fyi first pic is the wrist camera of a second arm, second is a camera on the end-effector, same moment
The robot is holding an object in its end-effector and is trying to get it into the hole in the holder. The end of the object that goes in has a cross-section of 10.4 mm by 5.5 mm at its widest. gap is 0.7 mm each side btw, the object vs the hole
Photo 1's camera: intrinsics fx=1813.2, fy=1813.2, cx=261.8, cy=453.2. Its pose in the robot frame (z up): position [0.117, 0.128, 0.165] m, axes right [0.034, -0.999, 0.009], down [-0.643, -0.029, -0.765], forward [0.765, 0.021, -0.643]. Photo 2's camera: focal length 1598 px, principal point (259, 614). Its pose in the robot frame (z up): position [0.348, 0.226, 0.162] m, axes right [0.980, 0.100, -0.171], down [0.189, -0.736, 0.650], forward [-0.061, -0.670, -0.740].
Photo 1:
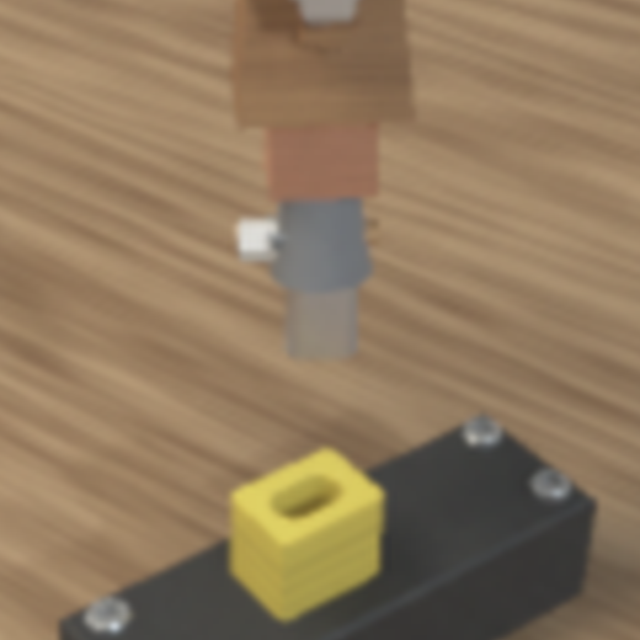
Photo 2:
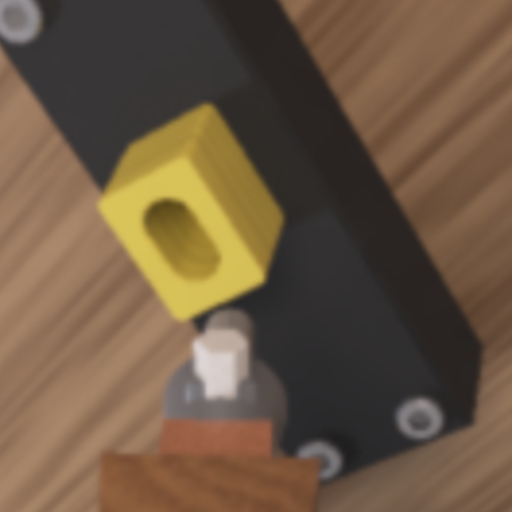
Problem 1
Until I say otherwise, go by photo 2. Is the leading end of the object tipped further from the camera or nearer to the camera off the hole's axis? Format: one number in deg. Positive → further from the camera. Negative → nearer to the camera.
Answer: +4
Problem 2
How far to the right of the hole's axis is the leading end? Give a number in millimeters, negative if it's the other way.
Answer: +9.9
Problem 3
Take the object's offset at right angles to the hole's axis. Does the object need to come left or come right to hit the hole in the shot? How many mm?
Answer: Left, 9.9 mm
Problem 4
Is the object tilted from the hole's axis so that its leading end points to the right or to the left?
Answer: Left
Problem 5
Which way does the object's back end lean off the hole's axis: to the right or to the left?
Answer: Right
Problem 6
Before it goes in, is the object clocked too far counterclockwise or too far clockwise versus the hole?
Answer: clockwise
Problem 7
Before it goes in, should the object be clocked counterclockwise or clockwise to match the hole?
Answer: counterclockwise
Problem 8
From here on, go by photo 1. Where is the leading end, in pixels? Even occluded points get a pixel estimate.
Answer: (321, 351)
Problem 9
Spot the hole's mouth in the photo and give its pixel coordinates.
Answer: (307, 495)
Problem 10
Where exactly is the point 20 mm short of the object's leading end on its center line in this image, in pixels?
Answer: (320, 224)
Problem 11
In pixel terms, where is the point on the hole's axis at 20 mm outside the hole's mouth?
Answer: (310, 388)
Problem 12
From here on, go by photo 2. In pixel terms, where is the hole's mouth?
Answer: (181, 242)
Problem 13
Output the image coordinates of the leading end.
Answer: (230, 347)
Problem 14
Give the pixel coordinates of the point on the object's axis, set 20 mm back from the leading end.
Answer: (221, 445)
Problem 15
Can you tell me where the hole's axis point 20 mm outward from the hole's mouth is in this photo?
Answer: (145, 325)
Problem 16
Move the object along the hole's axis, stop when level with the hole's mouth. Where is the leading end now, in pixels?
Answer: (259, 265)
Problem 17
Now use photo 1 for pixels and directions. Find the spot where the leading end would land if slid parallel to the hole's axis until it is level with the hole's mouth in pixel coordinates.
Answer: (317, 452)
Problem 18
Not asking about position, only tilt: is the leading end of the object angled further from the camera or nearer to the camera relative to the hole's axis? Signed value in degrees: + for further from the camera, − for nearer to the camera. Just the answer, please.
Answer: -8
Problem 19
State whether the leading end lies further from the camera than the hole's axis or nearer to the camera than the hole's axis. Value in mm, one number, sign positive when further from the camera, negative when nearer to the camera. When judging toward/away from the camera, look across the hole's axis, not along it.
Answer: +9.9
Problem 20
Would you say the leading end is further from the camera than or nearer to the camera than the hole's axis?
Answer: Further
